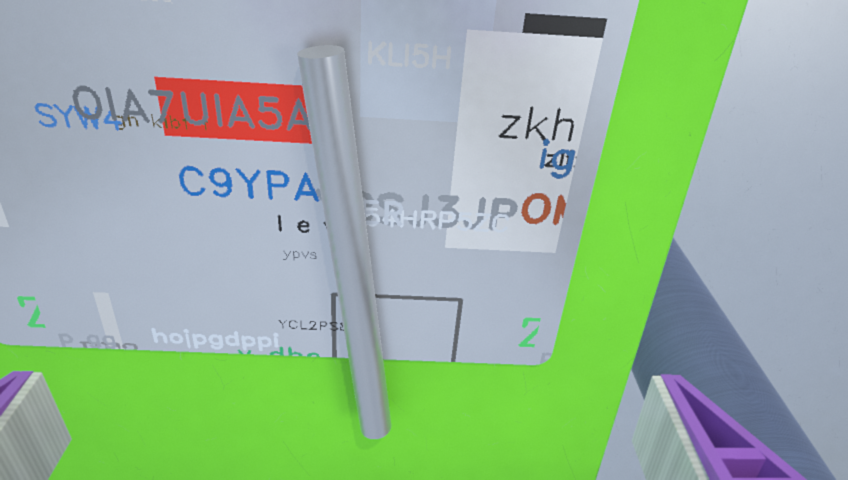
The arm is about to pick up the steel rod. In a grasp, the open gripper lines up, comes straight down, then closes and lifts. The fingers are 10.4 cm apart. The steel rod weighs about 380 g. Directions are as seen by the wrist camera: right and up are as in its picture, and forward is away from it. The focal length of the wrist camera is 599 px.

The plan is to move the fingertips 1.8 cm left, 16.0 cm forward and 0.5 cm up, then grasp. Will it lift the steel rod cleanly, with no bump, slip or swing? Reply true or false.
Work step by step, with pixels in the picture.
Open fingertips: (238, 293) and (471, 296)
Their height above the table: 2.2 cm
Way in: clear.
Between the pads: nothing. They close 0.4 cm short of it.
Answer: false
